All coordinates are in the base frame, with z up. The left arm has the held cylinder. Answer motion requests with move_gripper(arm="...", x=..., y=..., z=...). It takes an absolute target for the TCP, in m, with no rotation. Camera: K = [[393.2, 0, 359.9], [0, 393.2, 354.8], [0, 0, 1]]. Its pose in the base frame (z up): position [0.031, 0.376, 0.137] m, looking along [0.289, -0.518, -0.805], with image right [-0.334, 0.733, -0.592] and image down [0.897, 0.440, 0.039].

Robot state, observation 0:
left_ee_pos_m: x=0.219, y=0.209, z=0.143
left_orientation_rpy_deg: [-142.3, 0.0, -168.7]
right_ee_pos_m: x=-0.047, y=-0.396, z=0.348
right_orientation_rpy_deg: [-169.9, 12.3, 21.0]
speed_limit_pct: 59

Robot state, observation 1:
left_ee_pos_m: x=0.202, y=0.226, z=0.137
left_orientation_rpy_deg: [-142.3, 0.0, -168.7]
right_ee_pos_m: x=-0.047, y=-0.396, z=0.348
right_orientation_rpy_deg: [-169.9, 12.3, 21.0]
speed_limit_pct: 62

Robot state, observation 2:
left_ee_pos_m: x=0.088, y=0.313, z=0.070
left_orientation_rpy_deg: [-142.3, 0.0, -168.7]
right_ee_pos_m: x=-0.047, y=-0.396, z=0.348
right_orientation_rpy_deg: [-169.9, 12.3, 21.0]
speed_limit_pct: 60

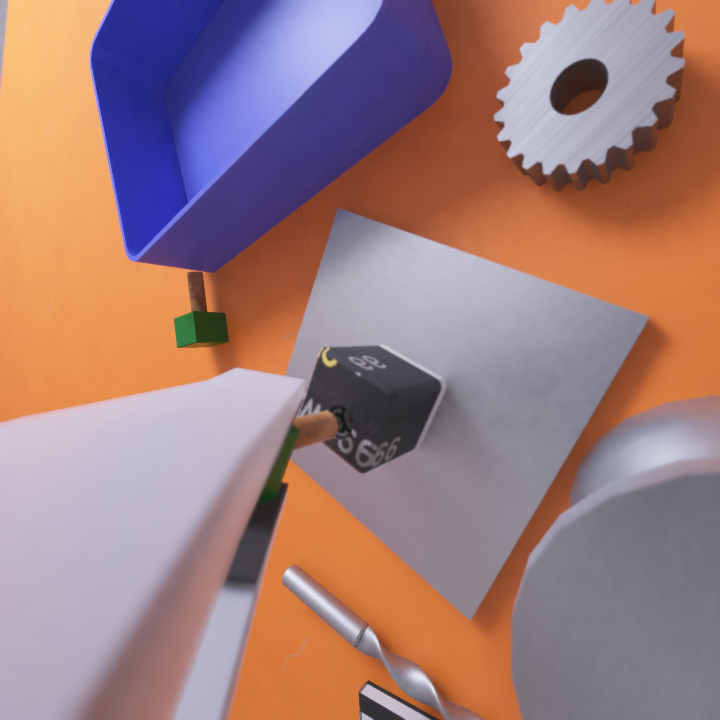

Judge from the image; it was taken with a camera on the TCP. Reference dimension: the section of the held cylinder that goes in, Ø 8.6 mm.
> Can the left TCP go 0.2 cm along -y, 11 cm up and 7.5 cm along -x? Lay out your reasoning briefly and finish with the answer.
Now at x=0.088, y=0.313, z=0.070
Move by x=-0.075, y=-0.002, z=0.110
x: 0.088 - 0.075 = 0.013
y: 0.313 - 0.002 = 0.311
z: 0.070 + 0.110 = 0.180
So: move_gripper(arm="left", x=0.013, y=0.311, z=0.180)
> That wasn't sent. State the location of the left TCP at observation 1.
x=0.202, y=0.226, z=0.137
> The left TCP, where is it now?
x=0.088, y=0.313, z=0.070
